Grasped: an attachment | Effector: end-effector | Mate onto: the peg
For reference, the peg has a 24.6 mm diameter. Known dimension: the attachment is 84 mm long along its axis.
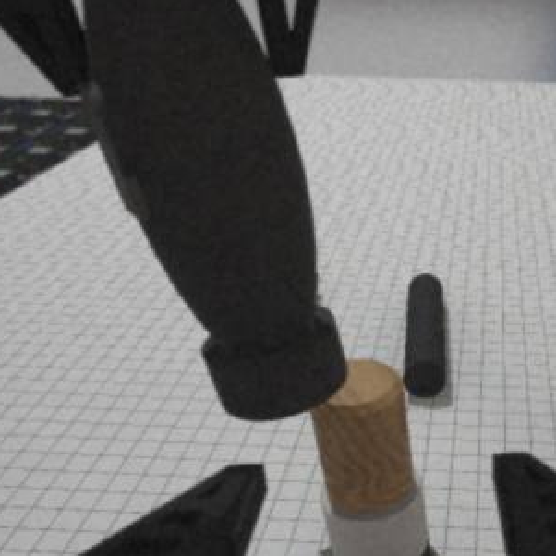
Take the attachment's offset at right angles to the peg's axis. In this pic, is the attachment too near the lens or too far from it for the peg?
Too near

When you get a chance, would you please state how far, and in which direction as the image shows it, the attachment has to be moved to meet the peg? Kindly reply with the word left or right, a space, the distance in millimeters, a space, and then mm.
right 15.9 mm

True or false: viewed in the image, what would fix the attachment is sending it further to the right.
True

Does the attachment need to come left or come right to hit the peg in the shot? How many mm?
Right, 15.9 mm

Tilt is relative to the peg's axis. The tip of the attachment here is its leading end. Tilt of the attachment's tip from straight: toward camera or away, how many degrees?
Toward, 4°

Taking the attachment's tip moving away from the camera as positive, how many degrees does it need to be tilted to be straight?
4°

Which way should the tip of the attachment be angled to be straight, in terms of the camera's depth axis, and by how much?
Away from the camera, 4°

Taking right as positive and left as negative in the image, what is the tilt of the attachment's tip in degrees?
5°

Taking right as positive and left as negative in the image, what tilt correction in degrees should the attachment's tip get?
-5°
